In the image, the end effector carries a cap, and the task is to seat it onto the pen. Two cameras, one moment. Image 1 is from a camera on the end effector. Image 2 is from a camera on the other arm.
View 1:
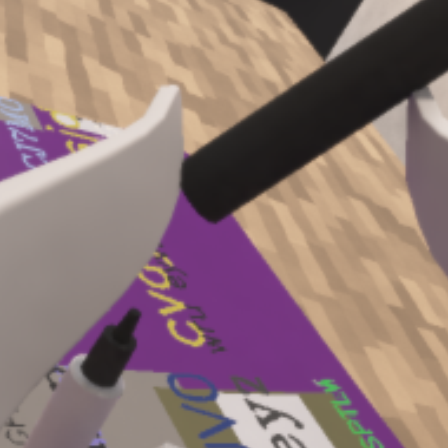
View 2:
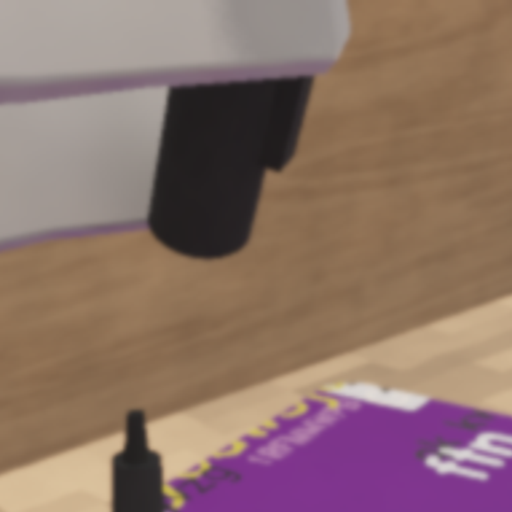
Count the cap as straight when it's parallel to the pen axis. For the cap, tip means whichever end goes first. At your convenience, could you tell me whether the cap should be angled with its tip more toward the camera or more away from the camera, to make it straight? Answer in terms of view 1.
Away

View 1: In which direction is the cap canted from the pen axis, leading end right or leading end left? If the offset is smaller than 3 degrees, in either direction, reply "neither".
left

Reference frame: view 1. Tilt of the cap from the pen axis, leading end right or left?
left

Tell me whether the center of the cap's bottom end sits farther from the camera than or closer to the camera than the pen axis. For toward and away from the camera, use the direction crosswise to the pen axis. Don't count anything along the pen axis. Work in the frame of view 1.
farther

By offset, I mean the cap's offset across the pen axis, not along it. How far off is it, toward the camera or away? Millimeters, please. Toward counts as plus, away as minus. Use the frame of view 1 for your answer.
-7.9 mm

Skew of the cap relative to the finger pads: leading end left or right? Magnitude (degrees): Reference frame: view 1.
55 degrees left
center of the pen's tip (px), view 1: (135, 311)
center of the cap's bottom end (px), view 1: (196, 194)
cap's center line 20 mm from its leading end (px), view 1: (297, 126)
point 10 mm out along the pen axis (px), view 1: (163, 265)
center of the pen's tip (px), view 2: (135, 412)
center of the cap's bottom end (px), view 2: (198, 226)
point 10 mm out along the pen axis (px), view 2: (133, 328)
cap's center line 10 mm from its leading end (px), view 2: (215, 146)
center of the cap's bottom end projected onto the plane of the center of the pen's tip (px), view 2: (197, 400)
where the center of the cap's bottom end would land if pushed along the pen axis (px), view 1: (140, 287)
